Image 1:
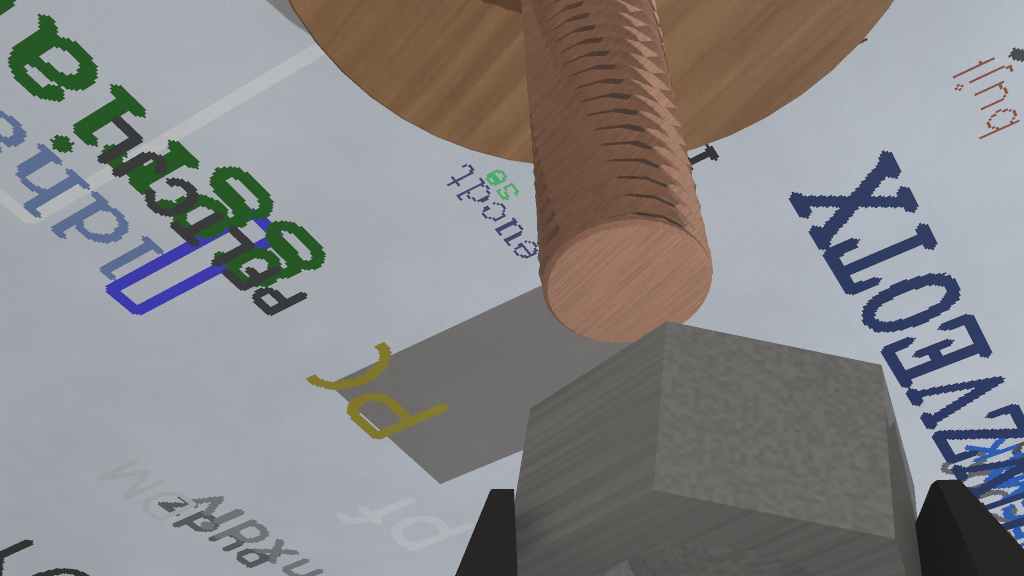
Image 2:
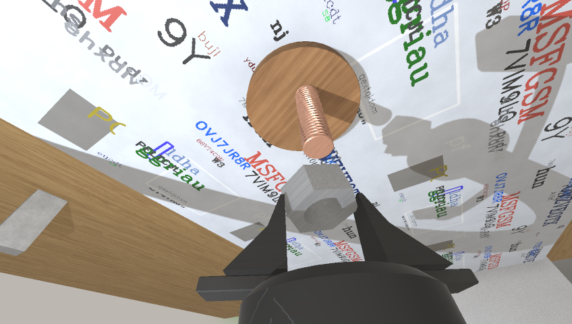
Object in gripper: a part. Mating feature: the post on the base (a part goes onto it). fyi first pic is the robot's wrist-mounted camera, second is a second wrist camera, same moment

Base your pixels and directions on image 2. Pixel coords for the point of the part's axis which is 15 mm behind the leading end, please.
(321, 204)

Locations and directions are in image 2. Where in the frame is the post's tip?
(318, 148)

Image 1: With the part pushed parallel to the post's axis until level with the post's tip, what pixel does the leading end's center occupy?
(685, 256)

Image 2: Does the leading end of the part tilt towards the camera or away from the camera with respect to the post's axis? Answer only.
Away

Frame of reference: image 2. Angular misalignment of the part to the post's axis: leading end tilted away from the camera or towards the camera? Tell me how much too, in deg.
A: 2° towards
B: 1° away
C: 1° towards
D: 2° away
D

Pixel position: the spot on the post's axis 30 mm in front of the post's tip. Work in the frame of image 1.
(652, 463)

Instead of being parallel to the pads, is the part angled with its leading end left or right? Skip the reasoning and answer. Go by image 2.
Left

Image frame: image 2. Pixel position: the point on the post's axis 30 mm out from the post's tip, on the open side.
(325, 178)

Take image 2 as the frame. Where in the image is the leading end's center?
(313, 186)

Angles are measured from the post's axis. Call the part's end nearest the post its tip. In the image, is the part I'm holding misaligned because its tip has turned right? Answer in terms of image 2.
No

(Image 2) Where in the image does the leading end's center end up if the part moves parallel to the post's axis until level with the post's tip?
(308, 153)

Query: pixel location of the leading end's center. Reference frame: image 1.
(722, 445)

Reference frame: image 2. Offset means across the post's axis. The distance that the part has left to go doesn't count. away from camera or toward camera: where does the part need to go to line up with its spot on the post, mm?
toward camera, 3.6 mm

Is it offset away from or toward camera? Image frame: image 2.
Away

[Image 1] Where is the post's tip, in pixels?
(627, 287)

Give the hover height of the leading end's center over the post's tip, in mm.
31.8

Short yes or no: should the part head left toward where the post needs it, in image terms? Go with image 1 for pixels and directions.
Yes
